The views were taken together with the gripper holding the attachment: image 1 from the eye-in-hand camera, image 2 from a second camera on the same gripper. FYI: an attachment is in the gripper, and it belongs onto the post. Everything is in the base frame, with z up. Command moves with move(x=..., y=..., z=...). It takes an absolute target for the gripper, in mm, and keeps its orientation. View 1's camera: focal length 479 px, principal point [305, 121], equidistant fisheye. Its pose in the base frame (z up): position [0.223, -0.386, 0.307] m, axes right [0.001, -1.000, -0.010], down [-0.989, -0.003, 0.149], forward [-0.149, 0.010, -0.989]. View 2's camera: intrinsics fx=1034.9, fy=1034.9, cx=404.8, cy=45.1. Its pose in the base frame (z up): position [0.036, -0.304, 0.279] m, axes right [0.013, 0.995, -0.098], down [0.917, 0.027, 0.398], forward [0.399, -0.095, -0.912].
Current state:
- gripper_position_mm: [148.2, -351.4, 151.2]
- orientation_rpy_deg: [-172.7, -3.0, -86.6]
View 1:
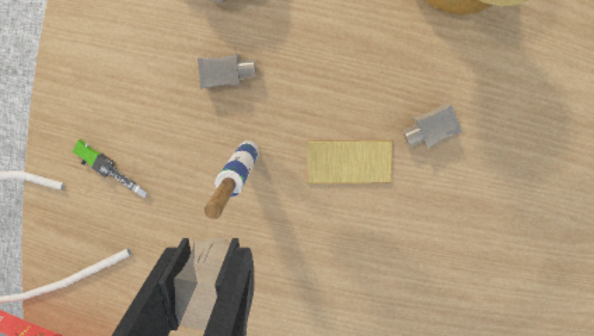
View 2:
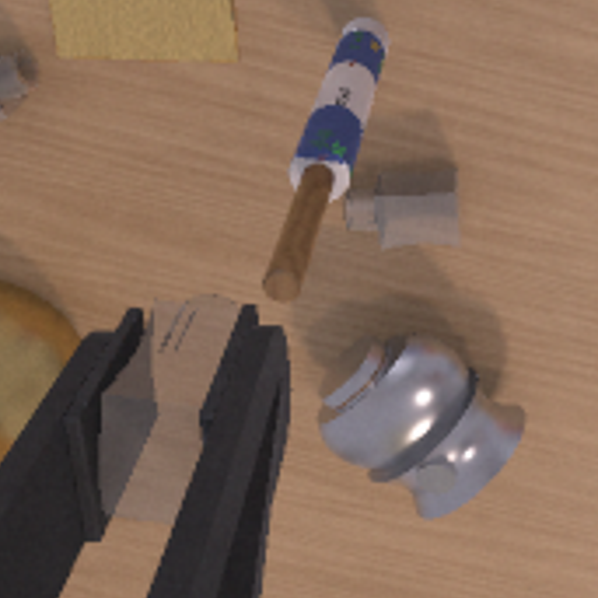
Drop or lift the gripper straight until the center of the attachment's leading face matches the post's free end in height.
move(x=148.2, y=-351.4, z=129.2)
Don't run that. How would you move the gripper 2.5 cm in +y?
move(x=148.2, y=-326.4, z=151.2)
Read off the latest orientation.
[-172.7, -3.0, -86.6]
